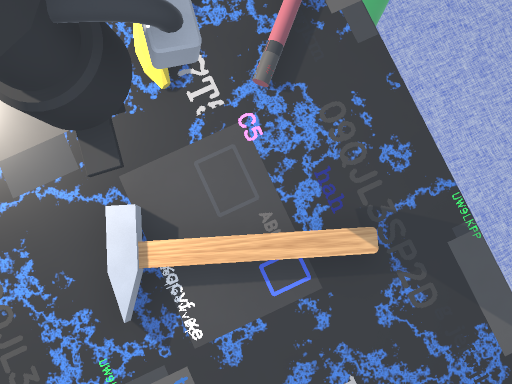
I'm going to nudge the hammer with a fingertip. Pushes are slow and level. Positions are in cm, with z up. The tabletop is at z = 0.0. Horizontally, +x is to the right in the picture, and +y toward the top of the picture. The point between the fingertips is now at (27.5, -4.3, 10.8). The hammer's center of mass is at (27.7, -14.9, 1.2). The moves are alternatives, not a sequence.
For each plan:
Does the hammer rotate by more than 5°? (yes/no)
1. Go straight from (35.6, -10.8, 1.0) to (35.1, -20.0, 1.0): yes
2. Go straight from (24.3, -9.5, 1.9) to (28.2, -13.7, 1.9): yes
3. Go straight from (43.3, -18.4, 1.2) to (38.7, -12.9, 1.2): yes
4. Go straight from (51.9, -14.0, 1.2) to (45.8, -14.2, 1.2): no
